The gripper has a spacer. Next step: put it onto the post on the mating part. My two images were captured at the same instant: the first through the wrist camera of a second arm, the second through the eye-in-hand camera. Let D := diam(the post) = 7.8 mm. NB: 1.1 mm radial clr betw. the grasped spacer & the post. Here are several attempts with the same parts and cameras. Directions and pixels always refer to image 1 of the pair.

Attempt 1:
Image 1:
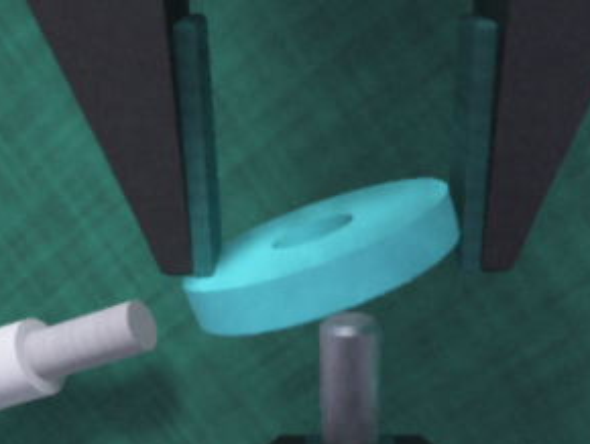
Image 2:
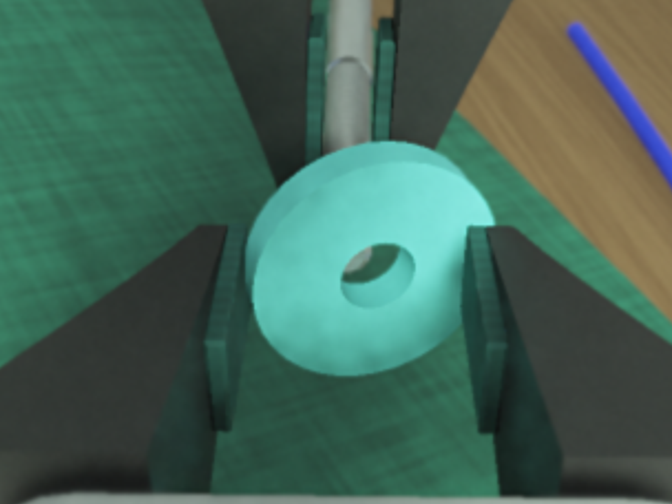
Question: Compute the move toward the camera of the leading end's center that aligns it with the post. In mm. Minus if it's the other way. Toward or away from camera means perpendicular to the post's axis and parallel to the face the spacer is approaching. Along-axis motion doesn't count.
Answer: -5.0

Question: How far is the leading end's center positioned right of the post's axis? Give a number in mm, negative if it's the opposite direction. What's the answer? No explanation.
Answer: -2.7

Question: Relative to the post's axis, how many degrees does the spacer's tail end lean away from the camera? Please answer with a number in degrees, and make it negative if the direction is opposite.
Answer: 0

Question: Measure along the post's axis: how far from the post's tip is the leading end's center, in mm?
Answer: 7.1 mm

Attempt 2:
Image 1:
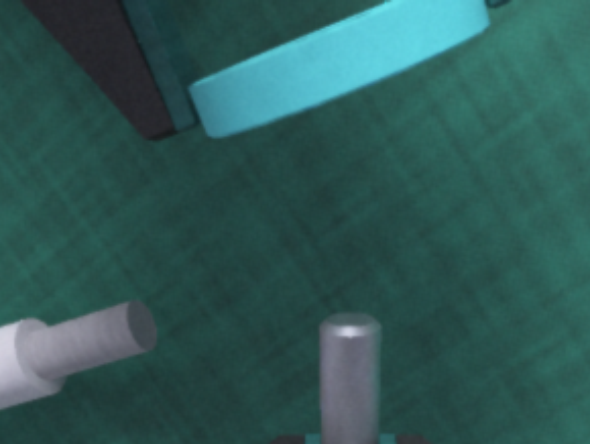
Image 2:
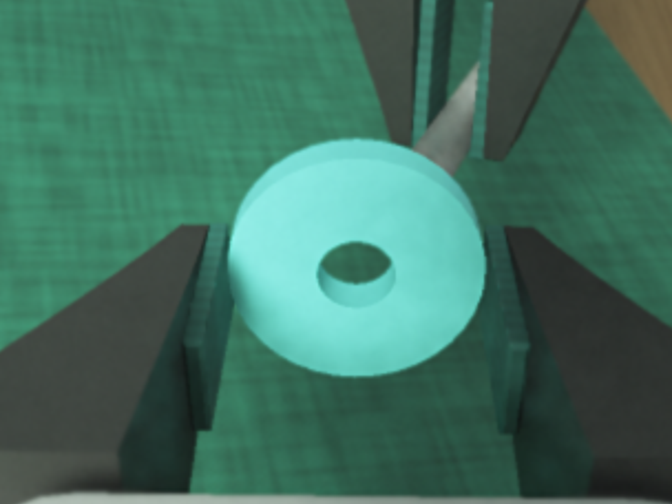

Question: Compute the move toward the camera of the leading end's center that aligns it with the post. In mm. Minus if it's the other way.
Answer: -3.7

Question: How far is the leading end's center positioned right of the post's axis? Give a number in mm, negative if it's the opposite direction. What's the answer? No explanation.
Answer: -0.4

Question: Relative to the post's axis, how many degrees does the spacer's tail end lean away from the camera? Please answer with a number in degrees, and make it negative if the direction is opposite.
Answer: 1

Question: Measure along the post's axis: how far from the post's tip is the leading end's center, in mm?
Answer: 28.1 mm

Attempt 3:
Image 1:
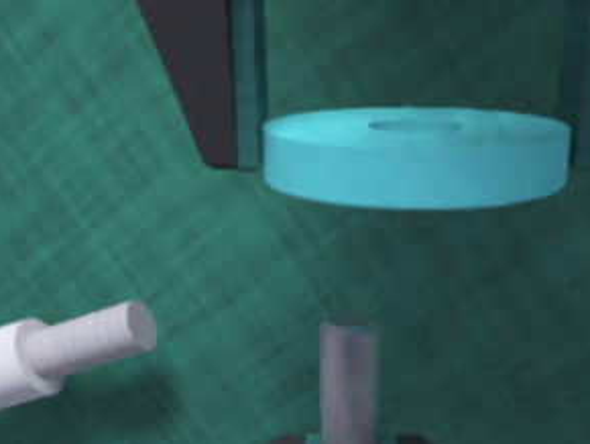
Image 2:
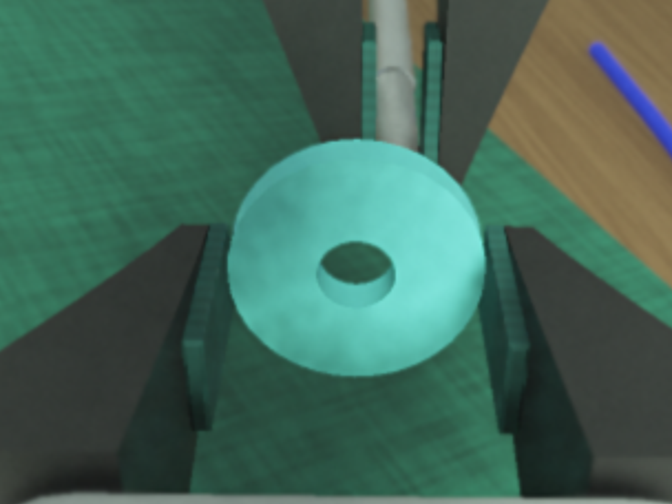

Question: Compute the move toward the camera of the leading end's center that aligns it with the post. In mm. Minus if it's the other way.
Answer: -8.4

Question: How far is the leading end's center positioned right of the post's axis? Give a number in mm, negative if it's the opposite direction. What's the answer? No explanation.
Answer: 7.2

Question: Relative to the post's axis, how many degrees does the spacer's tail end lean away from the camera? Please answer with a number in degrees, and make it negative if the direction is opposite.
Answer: 0

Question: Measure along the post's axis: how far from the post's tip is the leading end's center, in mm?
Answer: 18.7 mm

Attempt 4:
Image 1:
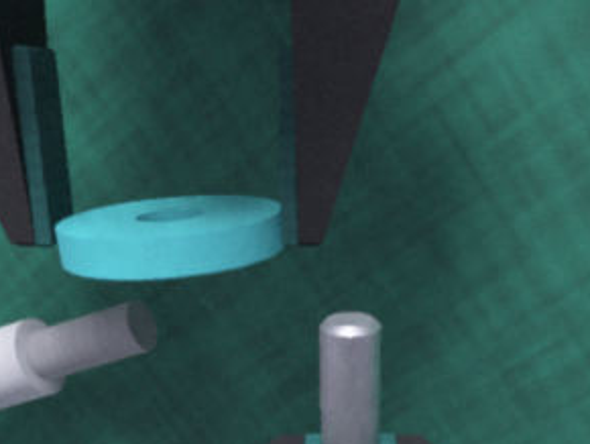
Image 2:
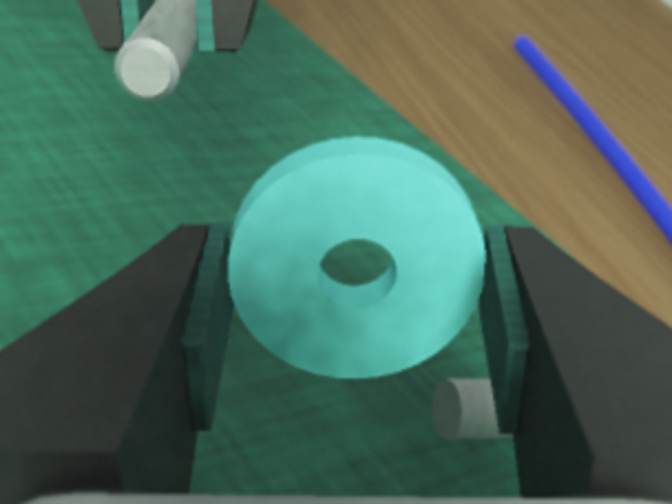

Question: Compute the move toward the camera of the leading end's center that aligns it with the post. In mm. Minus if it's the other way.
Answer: 25.6

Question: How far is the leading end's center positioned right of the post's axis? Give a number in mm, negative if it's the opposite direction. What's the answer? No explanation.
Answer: -23.1

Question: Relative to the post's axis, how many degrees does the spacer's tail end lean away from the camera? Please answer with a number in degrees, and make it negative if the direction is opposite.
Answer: 2

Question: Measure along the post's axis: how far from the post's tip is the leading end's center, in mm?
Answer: 2.5 mm
